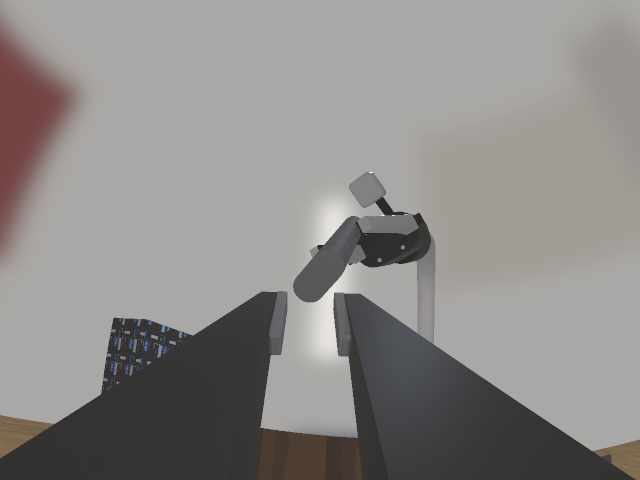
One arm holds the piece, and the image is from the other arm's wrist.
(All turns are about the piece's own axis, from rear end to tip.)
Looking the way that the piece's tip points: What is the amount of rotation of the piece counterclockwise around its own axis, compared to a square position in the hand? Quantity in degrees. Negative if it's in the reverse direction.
-16

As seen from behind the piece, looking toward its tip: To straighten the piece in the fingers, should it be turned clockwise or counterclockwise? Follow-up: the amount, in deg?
counterclockwise, 16°

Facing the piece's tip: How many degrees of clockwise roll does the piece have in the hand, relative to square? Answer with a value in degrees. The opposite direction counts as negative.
-16

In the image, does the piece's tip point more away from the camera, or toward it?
toward

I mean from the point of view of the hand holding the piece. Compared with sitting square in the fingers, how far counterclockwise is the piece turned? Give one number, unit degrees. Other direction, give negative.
-16
